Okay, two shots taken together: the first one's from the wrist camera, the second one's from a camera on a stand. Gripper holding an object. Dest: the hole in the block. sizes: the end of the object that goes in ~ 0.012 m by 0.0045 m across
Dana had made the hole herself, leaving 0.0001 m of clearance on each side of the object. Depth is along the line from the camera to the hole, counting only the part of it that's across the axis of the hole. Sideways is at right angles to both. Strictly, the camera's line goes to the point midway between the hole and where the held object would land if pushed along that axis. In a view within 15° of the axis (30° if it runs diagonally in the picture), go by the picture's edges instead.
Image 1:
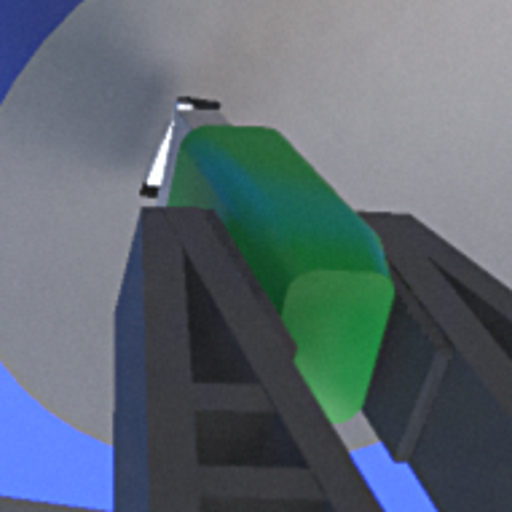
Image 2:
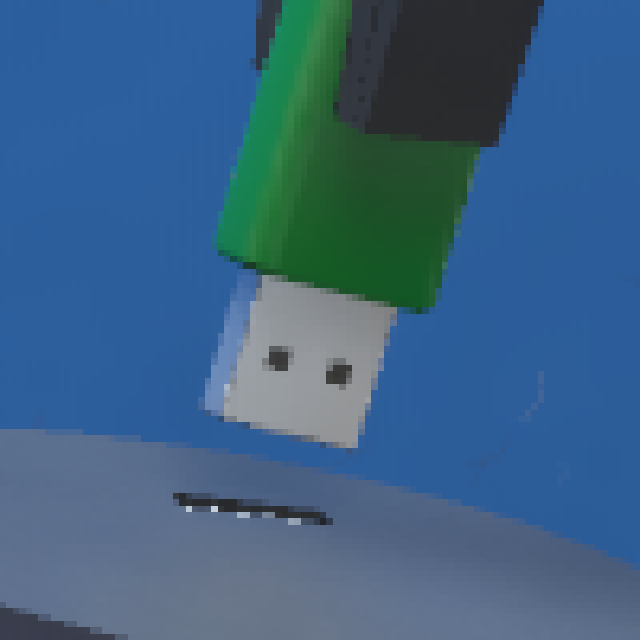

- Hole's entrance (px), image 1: [179, 149]
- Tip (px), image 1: [185, 163]
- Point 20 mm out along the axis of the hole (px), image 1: [234, 244]
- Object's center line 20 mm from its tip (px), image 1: [241, 237]
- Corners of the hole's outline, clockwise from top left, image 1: [178, 95], [222, 102], [179, 202], [137, 196]
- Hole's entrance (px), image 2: [251, 508]
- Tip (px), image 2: [277, 430]
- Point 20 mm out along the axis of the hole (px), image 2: [297, 260]
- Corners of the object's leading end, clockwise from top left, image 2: [198, 407], [334, 440], [356, 452], [219, 419]
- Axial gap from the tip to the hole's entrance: 6.2 mm
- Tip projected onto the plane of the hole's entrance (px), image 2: [263, 505]
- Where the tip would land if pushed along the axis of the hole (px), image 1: [170, 136]

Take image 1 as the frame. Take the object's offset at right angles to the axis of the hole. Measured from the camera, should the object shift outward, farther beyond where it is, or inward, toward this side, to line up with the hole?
Outward

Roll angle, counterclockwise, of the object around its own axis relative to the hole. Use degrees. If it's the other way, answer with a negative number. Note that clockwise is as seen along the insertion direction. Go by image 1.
+8

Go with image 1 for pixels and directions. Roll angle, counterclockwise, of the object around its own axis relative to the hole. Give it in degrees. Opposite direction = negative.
+8

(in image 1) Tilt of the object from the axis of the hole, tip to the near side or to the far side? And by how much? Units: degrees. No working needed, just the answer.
7° to the far side
